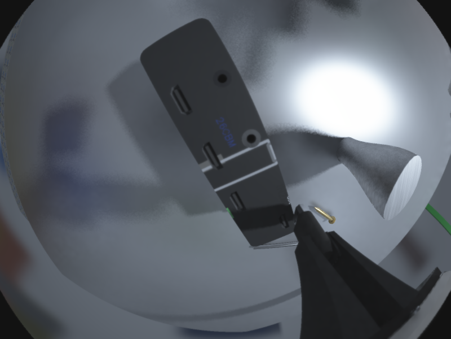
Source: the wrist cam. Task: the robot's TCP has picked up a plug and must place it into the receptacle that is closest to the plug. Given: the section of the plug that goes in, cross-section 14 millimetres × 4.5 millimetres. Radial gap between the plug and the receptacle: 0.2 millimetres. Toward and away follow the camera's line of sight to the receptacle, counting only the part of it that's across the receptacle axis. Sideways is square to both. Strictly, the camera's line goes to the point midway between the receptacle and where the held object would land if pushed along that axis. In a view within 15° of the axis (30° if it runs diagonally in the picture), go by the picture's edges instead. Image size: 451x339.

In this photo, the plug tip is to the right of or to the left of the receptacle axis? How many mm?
Right, 9.9 mm

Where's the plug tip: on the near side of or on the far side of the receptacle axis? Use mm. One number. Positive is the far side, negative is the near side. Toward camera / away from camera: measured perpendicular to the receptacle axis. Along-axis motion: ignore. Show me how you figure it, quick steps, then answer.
Leading end at (297, 213), receptacle at (284, 221)
Gap along the axis ≈ 1.5 mm
Pushed straight in, it lands at (296, 211)
Its miss has a component of 3.3 px to the near side
Scale that way ≈ 1.0 px/mm
Offset = 3.3 / 1.0 = 3.3 mm
Answer: -3.3

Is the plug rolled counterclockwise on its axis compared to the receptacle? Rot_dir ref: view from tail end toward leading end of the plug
No

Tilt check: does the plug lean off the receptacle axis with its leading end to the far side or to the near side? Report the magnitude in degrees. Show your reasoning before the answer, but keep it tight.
Leading end at (297, 213)
10 mm back along its center line: (303, 223)
If it were straight, that would be at (303, 224)
The difference has a component of 0.7 px to the near side
At about 1.0 px/mm, that's 0.7 / 1.0 = 0.7 mm
Its tail end leans asin(0.7 / 10) = 4° that way, so its leading end points to the far side
Answer: Far side, 4°

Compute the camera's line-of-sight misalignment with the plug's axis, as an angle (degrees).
45°

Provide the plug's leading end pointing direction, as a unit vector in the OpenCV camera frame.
[0.00, -0.38, 0.93]

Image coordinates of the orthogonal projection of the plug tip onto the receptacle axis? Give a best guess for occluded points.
(284, 223)
